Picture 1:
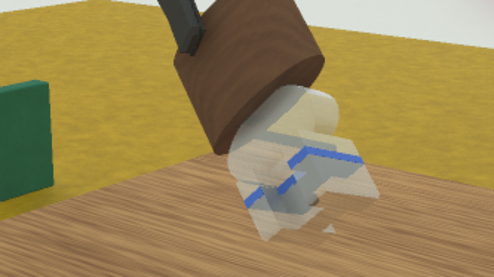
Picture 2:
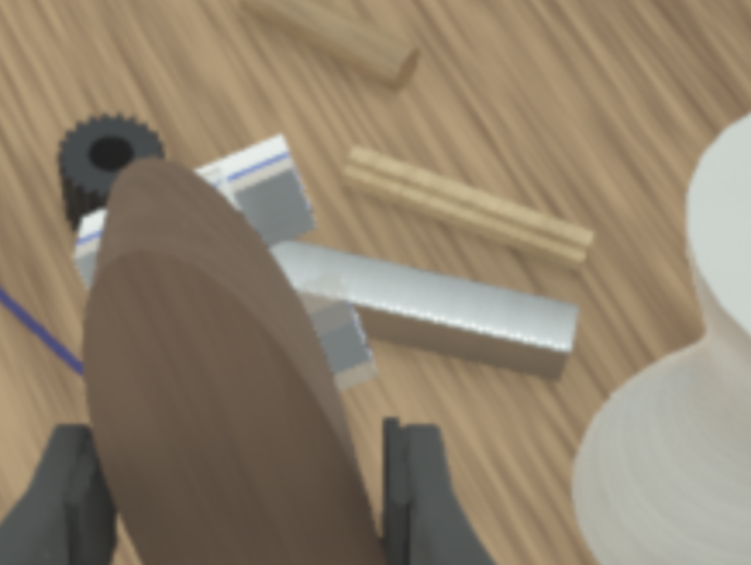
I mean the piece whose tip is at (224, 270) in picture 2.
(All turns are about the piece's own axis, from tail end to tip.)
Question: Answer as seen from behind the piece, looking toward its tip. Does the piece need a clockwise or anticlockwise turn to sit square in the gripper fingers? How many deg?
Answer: 22.0° clockwise
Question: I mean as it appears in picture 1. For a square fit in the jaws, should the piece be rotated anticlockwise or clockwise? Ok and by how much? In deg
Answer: 22.0° anticlockwise
